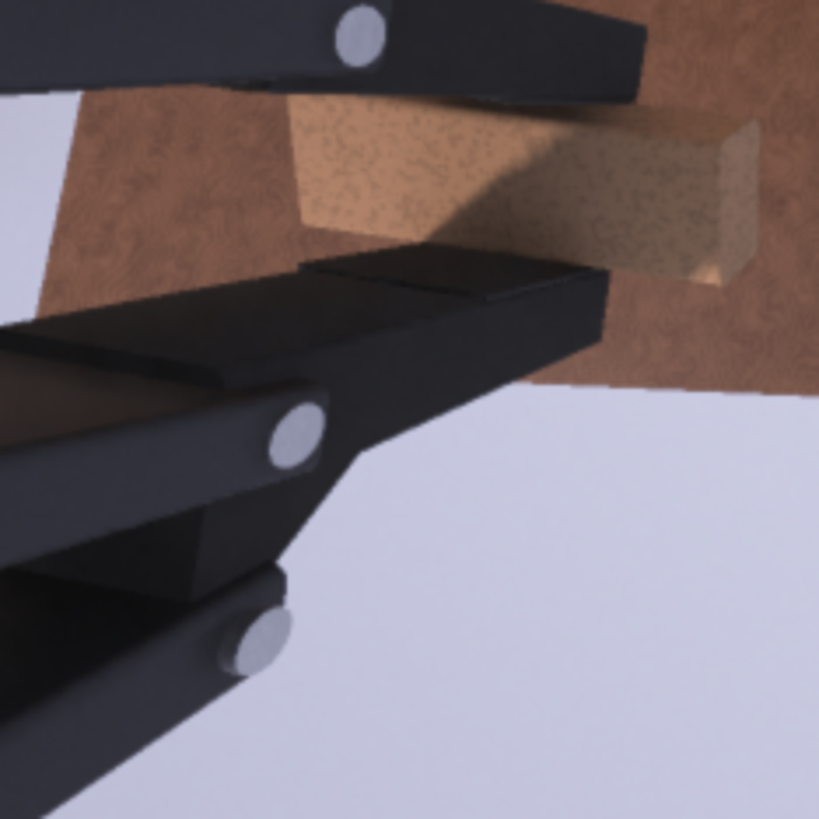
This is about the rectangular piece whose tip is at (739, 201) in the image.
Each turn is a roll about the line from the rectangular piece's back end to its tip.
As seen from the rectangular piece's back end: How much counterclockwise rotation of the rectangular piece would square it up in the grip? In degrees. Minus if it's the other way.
+17

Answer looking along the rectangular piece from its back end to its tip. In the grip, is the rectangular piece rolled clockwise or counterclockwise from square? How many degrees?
clockwise, 17 degrees
